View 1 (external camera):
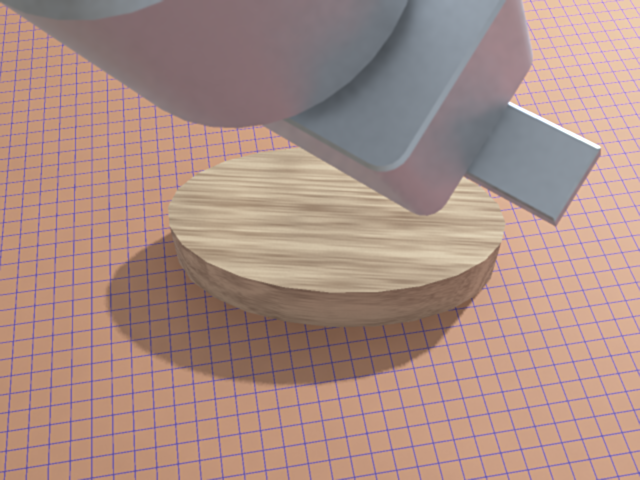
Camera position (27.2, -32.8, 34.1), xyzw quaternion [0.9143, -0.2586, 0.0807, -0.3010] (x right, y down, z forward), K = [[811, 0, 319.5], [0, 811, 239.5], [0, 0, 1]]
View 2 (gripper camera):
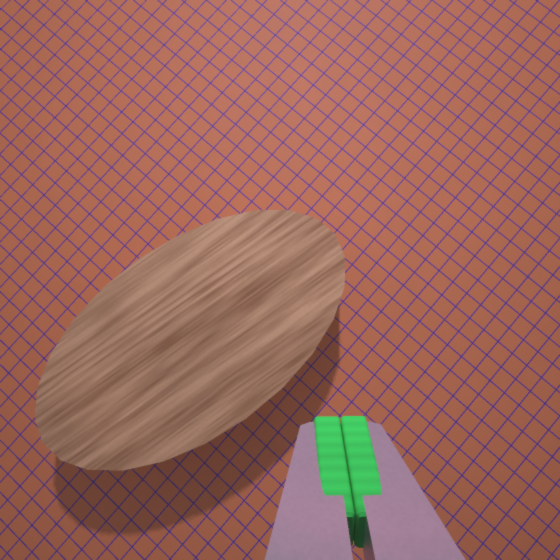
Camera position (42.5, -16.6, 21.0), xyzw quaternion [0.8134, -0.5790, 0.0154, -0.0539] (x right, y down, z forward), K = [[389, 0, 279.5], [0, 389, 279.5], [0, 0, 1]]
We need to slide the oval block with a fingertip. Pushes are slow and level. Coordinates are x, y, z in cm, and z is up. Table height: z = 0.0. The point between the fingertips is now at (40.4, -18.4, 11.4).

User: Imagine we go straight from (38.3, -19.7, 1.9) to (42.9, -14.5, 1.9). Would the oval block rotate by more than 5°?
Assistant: Yes.
